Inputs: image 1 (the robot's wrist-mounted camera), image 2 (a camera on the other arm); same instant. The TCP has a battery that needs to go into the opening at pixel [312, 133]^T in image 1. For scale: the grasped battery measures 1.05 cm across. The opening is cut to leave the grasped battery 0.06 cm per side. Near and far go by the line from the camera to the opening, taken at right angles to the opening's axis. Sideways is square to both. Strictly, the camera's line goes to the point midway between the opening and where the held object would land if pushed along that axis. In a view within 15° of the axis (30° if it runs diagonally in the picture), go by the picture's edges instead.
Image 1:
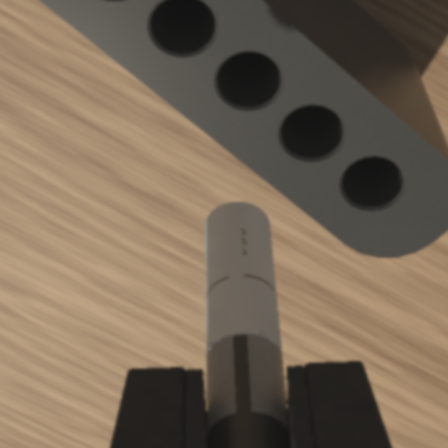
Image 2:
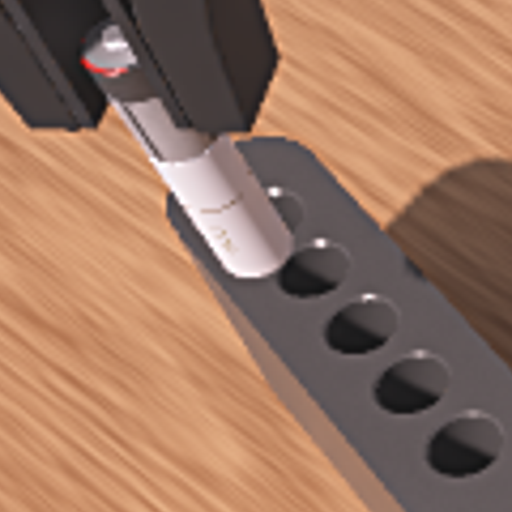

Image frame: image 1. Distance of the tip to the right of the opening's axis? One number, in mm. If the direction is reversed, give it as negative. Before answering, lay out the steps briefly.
Tip at (237, 224), opening at (312, 133)
Gap along the axis ≈ 28.7 mm
Pushed straight in, it lands at (232, 126)
Its miss has a component of 78.7 px to the left
Scale that way ≈ 5.35 px/mm
Offset = 78.7 / 5.35 = 14.7 mm
=> -14.7
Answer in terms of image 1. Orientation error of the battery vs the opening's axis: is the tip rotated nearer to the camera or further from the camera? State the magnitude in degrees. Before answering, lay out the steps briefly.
Tip at (237, 224)
30 mm back along its center line: (245, 384)
If it were straight, that would be at (245, 371)
The difference has a component of 14.2 px further from the camera
At about 5.72 px/mm, that's 14.2 / 5.72 = 2.5 mm
Its back end leans asin(2.5 / 30) = 5° that way, so its tip points nearer to the camera
=> 5° nearer
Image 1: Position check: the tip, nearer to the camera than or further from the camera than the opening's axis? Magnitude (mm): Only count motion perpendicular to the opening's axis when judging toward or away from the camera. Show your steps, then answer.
Image 1: tip at (237, 224), opening at (312, 133)
Image 2: tip at (258, 250), opening at (411, 382)
Let g be the gap along the axis, d the offset away from image 1's camera, and s the offset to the right in image 1
s ≈ -14.7 mm
In image 1 it looks 12.3 mm out along the axis: 0.56 g + 0.83 d + 0.06 s = 12.3
In image 2 it looks 26.8 mm out along the axis: 0.67 g - 0.65 d - 0.36 s = 26.8
Solving: g = 28.7 mm, d = -3.5 mm
=> 3.5 mm nearer
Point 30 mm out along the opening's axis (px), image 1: (331, 238)
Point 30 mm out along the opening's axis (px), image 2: (349, 258)
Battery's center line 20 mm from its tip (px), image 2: (200, 163)
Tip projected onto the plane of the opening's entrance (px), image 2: (325, 369)
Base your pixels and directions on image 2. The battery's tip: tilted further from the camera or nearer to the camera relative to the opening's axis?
Further
